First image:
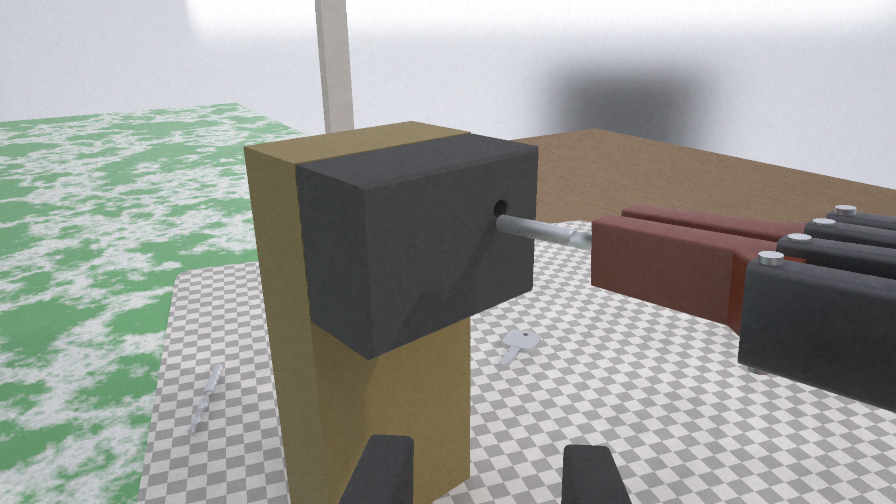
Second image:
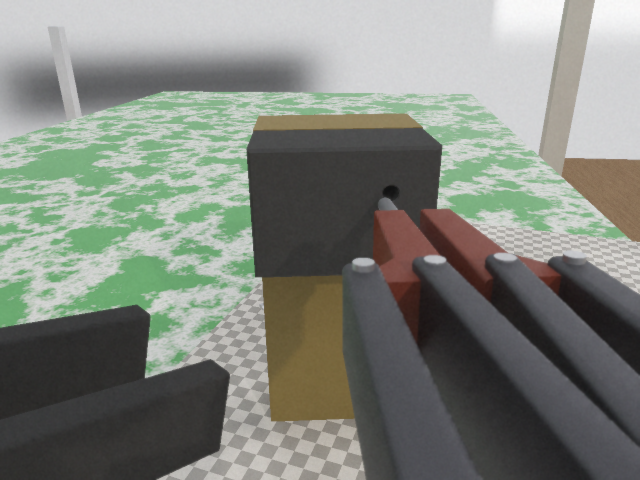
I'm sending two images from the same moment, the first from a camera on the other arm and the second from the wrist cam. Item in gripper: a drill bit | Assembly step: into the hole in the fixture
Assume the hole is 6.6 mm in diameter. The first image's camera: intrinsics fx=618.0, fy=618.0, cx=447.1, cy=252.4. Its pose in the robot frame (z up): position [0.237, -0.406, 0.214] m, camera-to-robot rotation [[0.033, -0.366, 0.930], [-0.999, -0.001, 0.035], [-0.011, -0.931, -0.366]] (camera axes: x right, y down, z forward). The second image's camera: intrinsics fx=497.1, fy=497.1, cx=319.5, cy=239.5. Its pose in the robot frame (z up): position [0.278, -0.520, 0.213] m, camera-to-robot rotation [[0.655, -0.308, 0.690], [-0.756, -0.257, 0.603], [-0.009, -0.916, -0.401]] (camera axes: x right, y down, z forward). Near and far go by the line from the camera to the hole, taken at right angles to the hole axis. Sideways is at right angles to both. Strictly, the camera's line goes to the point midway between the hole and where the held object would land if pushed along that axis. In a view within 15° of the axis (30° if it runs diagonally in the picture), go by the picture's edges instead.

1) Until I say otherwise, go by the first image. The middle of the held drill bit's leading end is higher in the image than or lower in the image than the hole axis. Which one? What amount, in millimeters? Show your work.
Leading end at (500, 222), hole at (501, 209)
Gap along the axis ≈ 2.5 mm
Pushed straight in, it lands at (495, 221)
Its miss has a component of 12.5 px down in the image
Scale that way ≈ 2.94 px/mm
Offset = 12.5 / 2.94 = 4.3 mm
Answer: 4.3 mm lower

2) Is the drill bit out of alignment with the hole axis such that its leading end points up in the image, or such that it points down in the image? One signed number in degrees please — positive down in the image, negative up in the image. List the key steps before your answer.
Leading end at (500, 222)
30 mm back along its center line: (573, 238)
If it were straight, that would be at (571, 245)
The difference has a component of 7.9 px up in the image
At about 3.31 px/mm, that's 7.9 / 3.31 = 2.4 mm
Its back end leans asin(2.4 / 30) = 5° that way, so its leading end points down in the image
Answer: 5

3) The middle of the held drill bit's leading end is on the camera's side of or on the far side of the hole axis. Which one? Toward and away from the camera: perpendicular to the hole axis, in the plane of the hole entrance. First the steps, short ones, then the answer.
The first image: leading end at (500, 222), hole at (501, 209)
The second image: leading end at (384, 204), hole at (390, 193)
Let g be the gap along the axis, d the offset away from the first image's camera, and s the offset downward in the first image
s ≈ 4.3 mm
In the first image it looks 1.1 mm out along the axis: 0.75 g + 0.66 d - 0.01 s = 1.1
In the second image it looks -4.1 mm across the axis (right is positive): 0.59 d - 0.8 s = -4.1
Solving: g = 2.5 mm, d = -1.1 mm
Answer: Camera's side
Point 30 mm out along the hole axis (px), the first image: (571, 231)
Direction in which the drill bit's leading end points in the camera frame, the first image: [-0.68, -0.19, 0.71]
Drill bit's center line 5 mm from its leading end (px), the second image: (386, 207)
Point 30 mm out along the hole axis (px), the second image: (405, 221)
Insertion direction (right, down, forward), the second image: [-0.04, -0.40, 0.92]
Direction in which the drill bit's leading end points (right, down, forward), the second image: [-0.06, -0.33, 0.94]
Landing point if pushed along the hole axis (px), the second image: (383, 202)

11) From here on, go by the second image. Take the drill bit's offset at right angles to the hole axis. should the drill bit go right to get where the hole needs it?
yes

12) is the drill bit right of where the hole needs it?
no
